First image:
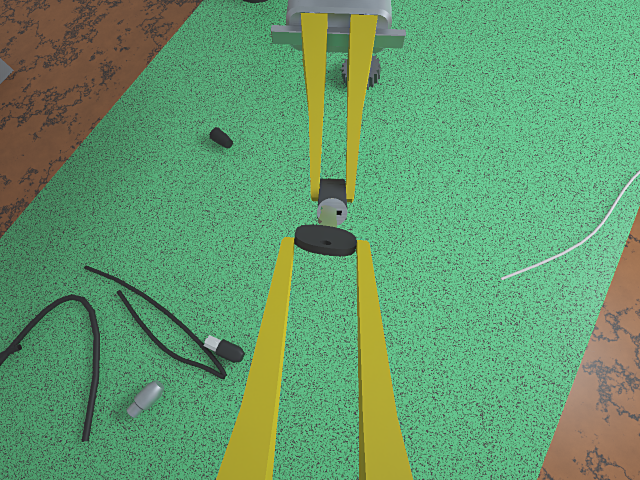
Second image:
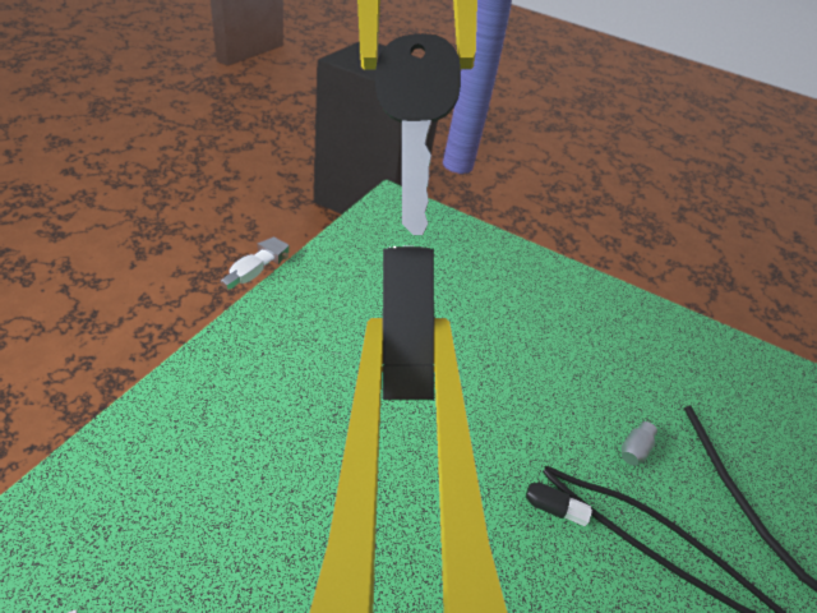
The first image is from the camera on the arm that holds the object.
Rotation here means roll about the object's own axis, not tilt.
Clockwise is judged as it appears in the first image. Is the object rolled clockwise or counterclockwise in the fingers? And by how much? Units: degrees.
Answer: 6.6° clockwise
